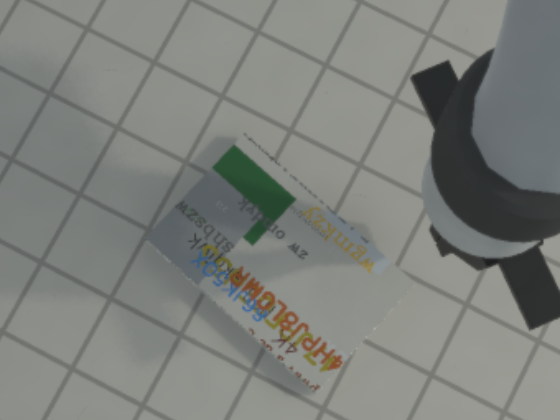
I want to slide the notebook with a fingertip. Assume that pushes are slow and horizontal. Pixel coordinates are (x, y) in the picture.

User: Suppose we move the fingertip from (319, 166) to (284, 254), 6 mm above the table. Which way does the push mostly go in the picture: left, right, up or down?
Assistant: down

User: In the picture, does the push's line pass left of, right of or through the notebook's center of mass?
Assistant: Through it

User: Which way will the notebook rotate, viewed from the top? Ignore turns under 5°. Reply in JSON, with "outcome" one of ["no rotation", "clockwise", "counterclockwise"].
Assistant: {"outcome": "no rotation"}
